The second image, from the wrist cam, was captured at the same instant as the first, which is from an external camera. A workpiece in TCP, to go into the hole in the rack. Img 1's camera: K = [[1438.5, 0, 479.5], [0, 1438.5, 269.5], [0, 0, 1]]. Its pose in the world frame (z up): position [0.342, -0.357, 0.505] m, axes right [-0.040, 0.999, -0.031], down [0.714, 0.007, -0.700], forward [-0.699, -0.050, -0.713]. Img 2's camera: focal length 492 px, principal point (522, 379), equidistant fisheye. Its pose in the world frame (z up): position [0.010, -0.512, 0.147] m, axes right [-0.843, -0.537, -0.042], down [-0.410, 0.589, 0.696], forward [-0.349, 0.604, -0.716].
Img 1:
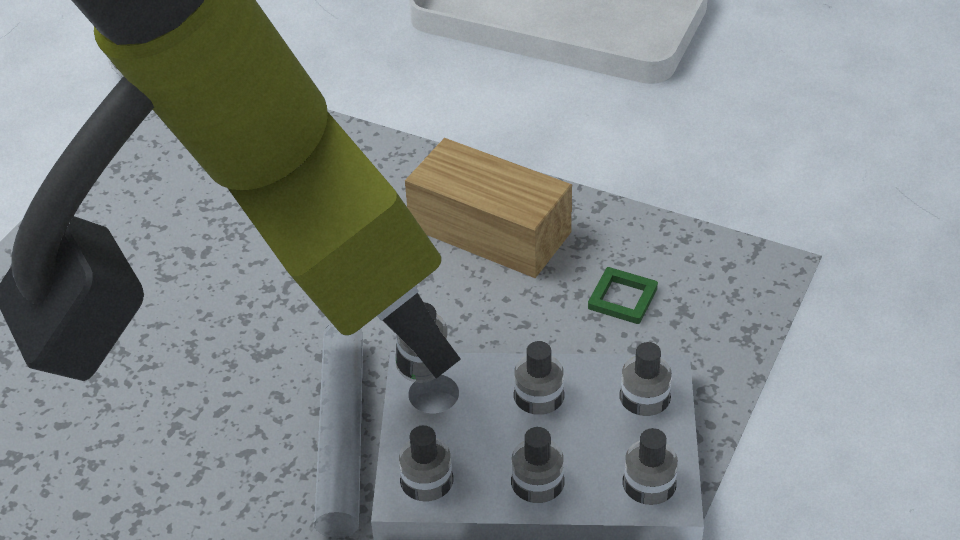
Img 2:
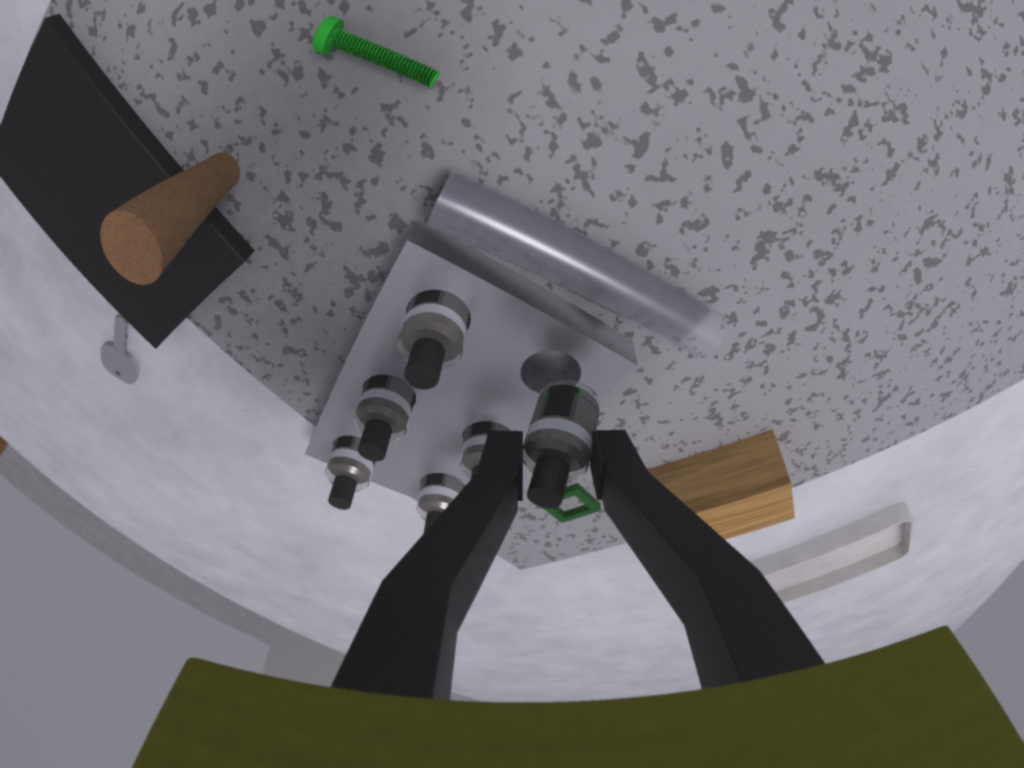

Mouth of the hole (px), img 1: (433, 393)
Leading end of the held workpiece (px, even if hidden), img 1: (419, 363)
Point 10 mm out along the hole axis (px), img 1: (432, 378)
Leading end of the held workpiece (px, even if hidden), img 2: (570, 398)
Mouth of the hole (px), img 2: (550, 373)
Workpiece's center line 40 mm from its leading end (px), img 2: (545, 494)
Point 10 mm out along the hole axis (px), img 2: (550, 392)
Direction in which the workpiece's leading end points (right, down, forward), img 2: [0.25, -0.67, 0.70]
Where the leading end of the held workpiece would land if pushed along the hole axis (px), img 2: (569, 369)
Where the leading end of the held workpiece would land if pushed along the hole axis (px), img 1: (421, 385)
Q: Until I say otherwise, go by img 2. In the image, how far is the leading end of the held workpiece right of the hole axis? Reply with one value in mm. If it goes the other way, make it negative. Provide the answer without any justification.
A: 7.0
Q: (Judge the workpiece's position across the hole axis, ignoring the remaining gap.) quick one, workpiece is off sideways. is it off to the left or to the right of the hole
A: to the right
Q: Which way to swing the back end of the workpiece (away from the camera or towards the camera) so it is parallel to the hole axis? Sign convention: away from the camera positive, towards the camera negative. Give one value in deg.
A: 1
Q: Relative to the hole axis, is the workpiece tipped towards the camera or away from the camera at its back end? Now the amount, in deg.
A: Towards, 1°
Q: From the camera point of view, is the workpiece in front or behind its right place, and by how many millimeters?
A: In front, 1.8 mm
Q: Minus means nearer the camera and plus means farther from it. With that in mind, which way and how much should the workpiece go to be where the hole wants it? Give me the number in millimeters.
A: +1.8 mm
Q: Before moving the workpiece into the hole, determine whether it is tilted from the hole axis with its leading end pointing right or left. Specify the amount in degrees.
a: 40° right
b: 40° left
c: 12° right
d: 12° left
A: c
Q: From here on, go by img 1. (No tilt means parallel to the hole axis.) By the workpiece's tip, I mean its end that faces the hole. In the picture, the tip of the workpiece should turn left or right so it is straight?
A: right
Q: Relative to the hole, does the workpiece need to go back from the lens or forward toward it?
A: Forward toward the lens, 5.3 mm.
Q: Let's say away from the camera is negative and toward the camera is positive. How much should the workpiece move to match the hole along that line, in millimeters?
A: +5.3 mm
